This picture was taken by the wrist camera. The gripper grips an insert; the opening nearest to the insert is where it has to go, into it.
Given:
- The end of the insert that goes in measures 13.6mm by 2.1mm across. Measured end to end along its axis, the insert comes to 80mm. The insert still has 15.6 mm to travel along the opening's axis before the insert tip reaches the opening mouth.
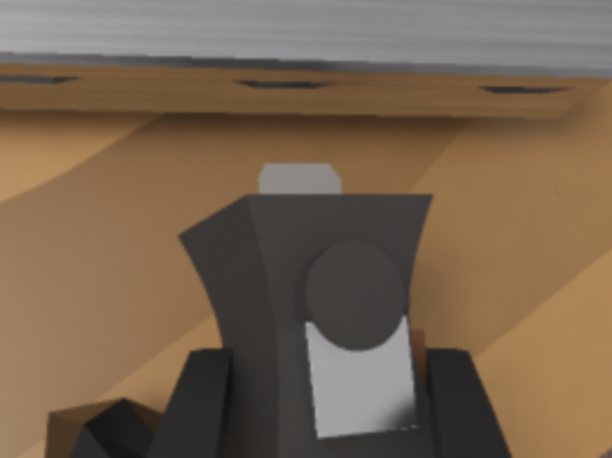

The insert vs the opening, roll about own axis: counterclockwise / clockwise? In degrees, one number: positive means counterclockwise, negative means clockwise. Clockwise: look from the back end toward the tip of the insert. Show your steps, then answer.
Across its tip, its midline runs from (264, 164) to (325, 164)
Matched to the opening, that would run from (262, 166) to (328, 163)
So it's rolled about 14° clockwise
Answer: -14
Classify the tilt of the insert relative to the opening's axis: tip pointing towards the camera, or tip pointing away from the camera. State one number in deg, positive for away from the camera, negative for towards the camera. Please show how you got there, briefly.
If it were straight, the insert would be seen about 77° from end-on
It's seen about 77° from end-on
Its back end leans 77 - 77 = 0°
Answer: 0
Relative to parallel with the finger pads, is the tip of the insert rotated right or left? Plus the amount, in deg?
left, 6 degrees
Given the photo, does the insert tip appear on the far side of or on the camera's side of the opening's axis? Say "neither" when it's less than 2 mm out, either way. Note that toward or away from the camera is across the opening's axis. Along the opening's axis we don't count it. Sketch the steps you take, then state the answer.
Tip at (295, 164), opening at (284, 85)
Gap along the axis ≈ 15.6 mm
Pushed straight in, it lands at (290, 62)
Its miss has a component of 22.8 px towards the camera
Scale that way ≈ 2.03 px/mm
Offset = 22.8 / 2.03 = 11.2 mm
Answer: camera's side
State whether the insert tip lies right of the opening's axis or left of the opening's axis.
right
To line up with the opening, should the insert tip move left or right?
left
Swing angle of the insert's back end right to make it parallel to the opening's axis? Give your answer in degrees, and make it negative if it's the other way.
-3
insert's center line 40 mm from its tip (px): (322, 428)
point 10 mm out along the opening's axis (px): (287, 146)
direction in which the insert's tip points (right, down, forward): [-0.10, -0.99, 0.02]
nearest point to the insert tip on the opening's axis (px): (289, 181)
